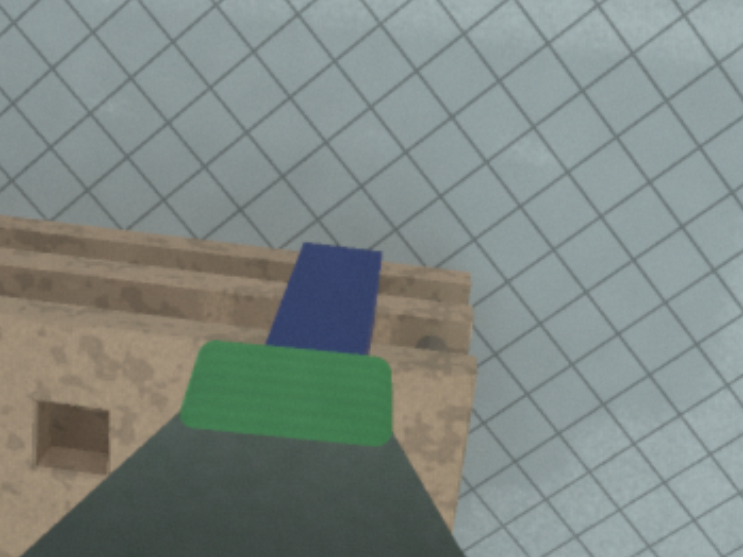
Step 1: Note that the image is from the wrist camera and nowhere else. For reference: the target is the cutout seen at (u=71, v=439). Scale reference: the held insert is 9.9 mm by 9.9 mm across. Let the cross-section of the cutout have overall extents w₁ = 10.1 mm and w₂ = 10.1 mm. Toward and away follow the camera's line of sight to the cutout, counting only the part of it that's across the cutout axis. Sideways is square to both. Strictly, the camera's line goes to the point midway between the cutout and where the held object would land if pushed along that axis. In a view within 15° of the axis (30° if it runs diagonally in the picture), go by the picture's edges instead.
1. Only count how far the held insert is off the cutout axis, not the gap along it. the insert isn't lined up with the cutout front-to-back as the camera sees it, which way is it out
forward, toward the camera
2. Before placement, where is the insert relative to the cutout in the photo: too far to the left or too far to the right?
It's too far to the right.
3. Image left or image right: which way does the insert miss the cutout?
Image right
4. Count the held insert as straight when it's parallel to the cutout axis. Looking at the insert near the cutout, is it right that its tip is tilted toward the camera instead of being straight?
Yes
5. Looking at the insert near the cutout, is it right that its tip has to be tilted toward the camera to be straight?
No
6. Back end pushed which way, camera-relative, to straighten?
Toward the camera.
